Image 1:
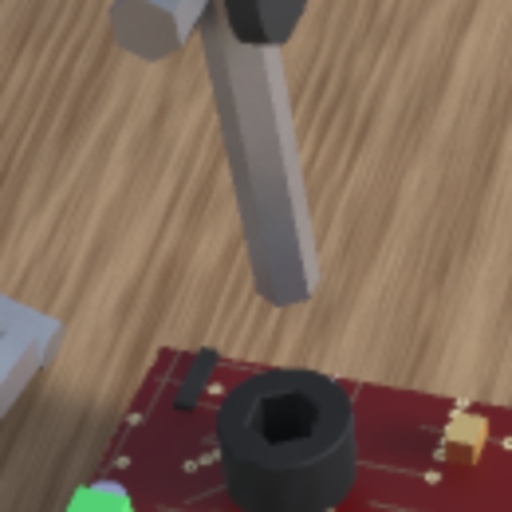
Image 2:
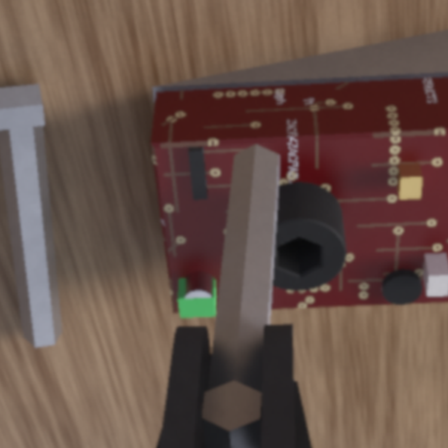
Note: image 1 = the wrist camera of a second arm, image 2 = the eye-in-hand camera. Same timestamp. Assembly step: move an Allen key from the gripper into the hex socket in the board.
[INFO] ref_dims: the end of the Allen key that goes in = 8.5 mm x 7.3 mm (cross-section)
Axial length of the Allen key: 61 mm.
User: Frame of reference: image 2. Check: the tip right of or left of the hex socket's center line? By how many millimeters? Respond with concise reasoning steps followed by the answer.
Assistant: Tip at (257, 163), hex socket at (299, 257)
Gap along the axis ≈ 0.4 mm
Pushed straight in, it lands at (257, 161)
Its miss has a component of 37.8 px left
Scale that way ≈ 5.77 px/mm
Offset = 37.8 / 5.77 = 6.6 mm
Final answer: left, 6.6 mm

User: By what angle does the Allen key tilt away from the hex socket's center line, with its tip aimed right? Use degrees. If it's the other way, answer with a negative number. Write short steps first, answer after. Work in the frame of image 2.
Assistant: Tip at (257, 163)
50 mm back along its center line: (237, 387)
If it were straight, that would be at (262, 382)
The difference has a component of 25.1 px left
At about 7.48 px/mm, that's 25.1 / 7.48 = 3.4 mm
Its tail end leans asin(3.4 / 50) = 4° that way, so its tip points right
Final answer: 4

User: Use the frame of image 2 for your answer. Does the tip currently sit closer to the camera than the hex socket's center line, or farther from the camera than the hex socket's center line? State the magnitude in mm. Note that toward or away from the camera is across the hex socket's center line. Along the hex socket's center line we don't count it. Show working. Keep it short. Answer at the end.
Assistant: Image 2: tip at (257, 163), hex socket at (299, 257)
Image 1: tip at (289, 287), hex socket at (283, 415)
Let g be the gap along the axis, d the offset away from image 2's camera, and s the offset to the right in image 2
s ≈ -6.5 mm
In image 2 it looks -16.1 mm out along the axis: 0.65 g + 0.76 d + 0.02 s = -16.1
In image 1 it looks 16.7 mm out along the axis: 0.67 g - 0.68 d - 0.3 s = 16.7
Solving: g = 0.4 mm, d = -21.3 mm
Final answer: closer, 21.3 mm

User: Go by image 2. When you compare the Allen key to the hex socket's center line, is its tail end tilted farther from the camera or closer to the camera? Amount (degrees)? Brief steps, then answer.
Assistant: If it were straight, the Allen key would be seen about 35° from end-on
It's seen about 37° from end-on
Its tail end leans 37 - 35 = 2° farther from the camera, so its tip points closer to the camera
Final answer: farther, 2°

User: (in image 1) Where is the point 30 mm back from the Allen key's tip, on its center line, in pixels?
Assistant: (253, 107)

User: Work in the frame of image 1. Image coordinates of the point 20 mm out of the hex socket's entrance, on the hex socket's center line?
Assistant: (270, 301)

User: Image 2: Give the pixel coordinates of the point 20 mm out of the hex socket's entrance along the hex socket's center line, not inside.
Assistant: (304, 334)

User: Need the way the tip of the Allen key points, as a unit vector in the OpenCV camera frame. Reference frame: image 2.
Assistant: [0.08, -0.71, 0.70]

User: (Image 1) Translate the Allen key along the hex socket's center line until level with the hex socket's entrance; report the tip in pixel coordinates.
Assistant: (289, 289)

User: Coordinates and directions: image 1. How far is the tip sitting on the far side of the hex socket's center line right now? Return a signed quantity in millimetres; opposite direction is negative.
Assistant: 22.1

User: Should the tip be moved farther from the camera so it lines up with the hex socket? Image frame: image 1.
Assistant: no
